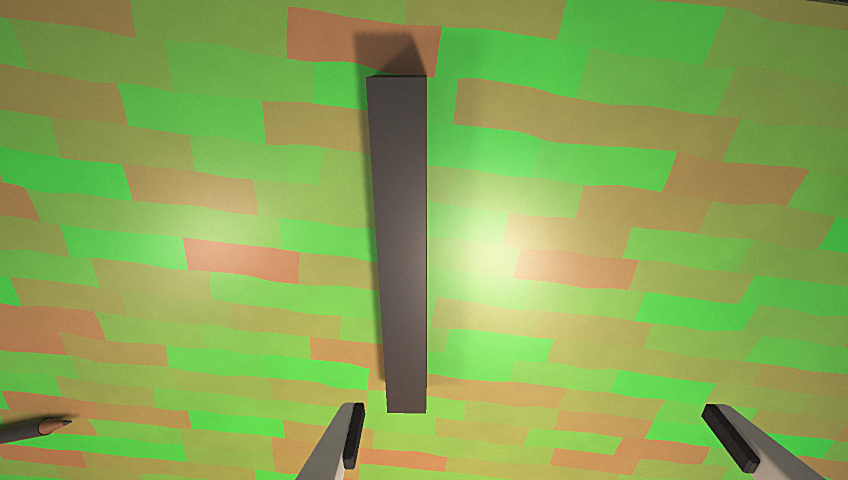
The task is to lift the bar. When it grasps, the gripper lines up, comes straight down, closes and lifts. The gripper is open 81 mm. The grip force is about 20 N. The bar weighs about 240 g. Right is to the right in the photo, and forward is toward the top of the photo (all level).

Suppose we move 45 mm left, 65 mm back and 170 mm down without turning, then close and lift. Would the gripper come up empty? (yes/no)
no
